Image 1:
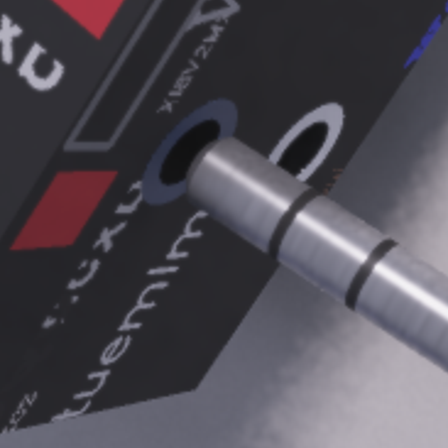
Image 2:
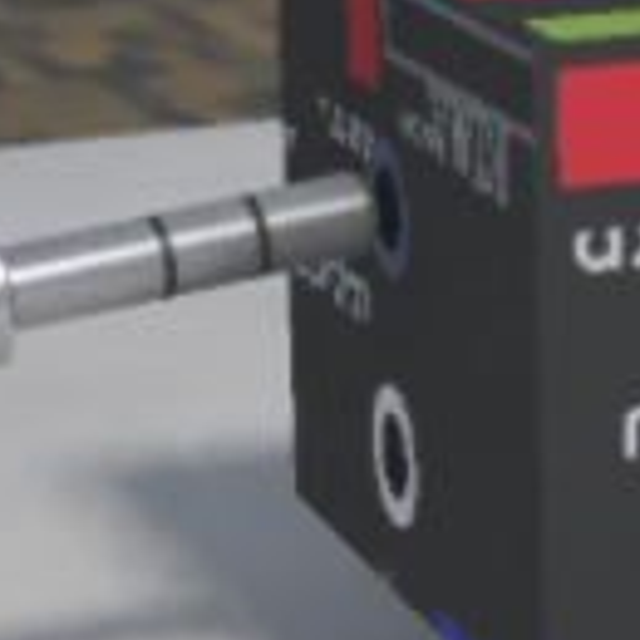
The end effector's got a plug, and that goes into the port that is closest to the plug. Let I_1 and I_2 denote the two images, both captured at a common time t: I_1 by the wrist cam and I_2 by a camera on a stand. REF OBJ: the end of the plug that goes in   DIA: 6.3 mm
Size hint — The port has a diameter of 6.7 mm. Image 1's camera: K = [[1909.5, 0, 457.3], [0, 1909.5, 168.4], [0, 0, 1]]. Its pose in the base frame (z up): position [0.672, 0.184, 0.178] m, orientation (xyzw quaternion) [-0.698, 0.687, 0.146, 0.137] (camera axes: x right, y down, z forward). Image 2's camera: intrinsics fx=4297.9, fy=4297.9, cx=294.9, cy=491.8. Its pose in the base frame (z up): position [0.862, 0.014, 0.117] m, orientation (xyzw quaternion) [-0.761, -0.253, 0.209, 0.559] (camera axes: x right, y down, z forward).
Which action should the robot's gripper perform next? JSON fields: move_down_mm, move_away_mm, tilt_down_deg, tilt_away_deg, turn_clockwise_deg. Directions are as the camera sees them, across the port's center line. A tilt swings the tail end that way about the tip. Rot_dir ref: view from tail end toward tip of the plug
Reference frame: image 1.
{"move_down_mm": 0.0, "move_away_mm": 0.0, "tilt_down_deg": 7, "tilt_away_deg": -3, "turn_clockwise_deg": 0}
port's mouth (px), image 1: (189, 152)
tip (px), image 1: (203, 164)
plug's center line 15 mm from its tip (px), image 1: (353, 262)
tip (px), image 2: (367, 210)
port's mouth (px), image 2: (387, 209)
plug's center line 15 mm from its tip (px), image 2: (181, 252)
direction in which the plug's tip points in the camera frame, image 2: [0.92, -0.22, 0.31]
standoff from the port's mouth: 1.6 mm
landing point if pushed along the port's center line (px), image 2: (387, 208)
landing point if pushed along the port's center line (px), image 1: (189, 152)

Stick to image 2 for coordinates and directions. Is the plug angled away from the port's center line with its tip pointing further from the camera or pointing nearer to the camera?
further

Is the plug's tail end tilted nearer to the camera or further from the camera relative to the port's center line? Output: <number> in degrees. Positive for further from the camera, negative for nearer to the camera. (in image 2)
-4.3
